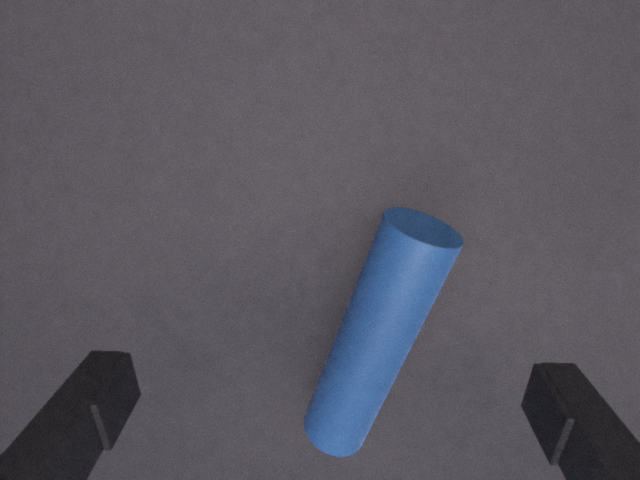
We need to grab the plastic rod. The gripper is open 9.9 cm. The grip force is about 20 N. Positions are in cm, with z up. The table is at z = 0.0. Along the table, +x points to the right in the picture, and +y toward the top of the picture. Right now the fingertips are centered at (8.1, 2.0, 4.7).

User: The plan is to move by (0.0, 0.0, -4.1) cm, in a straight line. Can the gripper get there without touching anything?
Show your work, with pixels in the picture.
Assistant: Path of the gripper's tip: (328, 378) to (330, 288)
Height above the table: 4.7 cm to 0.6 cm
Nothing is in the way.
Answer: Yes
